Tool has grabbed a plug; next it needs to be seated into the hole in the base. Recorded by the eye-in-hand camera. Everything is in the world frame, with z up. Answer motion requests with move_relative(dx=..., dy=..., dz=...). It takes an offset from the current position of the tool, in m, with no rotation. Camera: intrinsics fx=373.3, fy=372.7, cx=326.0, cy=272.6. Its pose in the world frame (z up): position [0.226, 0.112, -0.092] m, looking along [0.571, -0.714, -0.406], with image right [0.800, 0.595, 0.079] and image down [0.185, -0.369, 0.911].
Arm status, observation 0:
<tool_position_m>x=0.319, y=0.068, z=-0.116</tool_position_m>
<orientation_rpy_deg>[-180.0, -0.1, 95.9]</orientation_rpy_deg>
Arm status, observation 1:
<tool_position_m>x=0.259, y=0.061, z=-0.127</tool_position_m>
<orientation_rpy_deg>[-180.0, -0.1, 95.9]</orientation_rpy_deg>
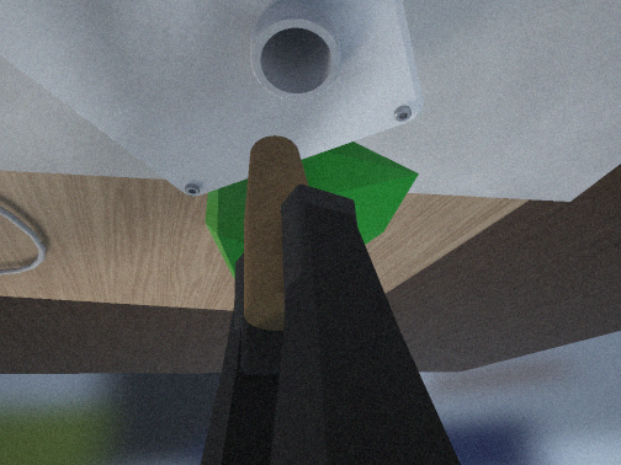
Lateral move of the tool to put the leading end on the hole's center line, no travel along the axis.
move_relative(dx=-0.002, dy=0.013, dz=0.000)
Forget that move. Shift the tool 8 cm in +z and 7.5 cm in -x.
move_relative(dx=-0.075, dy=0.000, dz=0.080)
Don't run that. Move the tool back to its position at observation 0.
move_relative(dx=0.060, dy=0.007, dz=0.011)
